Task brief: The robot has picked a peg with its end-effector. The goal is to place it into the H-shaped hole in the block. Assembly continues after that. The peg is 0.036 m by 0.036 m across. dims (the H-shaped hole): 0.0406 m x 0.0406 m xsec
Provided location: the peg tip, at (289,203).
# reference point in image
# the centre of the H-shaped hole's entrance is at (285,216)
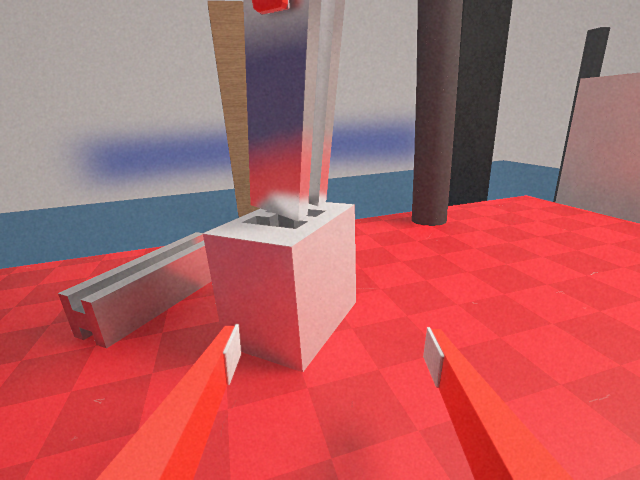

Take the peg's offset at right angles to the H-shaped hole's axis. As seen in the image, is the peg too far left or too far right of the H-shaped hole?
Too far right
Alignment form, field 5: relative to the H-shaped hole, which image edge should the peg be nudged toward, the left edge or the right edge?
Left edge
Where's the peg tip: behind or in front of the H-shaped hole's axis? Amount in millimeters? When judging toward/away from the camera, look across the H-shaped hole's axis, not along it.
Hard to tell from this view: somewhere between 0 mm and 10 mm behind. A closer look or another angle would help.
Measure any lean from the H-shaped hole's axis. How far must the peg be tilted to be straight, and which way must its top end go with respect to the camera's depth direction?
11.7 degrees, top end away from the camera
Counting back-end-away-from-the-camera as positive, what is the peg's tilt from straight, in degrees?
-11.7 degrees
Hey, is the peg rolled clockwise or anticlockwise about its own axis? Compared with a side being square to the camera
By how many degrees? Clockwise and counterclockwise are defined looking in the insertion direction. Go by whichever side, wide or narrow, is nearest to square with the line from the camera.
32.2 degrees clockwise
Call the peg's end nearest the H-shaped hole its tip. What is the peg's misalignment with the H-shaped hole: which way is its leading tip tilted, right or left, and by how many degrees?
Left, 6.1 degrees
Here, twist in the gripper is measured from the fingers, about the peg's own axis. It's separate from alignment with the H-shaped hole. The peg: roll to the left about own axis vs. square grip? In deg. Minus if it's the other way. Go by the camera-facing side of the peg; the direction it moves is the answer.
-0.6
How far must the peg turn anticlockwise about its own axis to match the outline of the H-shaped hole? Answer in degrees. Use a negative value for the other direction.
1.4
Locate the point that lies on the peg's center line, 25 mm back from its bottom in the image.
(290,166)
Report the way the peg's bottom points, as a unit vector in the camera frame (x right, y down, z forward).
[-0.08, 0.84, 0.53]
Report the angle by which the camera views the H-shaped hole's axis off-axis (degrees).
73.8
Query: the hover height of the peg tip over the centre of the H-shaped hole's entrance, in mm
8
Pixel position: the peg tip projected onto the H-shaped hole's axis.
(284,205)
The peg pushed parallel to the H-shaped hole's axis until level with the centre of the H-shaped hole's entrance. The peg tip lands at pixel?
(290,213)
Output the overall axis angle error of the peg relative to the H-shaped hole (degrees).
13.2
